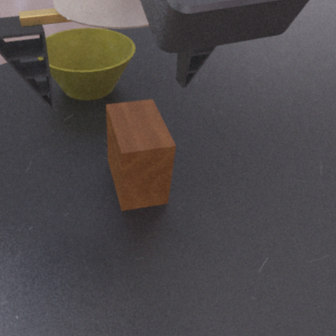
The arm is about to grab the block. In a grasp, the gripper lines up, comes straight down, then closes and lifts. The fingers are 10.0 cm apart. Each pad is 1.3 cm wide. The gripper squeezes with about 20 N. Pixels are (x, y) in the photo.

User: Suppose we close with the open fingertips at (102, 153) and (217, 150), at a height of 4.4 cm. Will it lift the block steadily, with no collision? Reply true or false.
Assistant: true
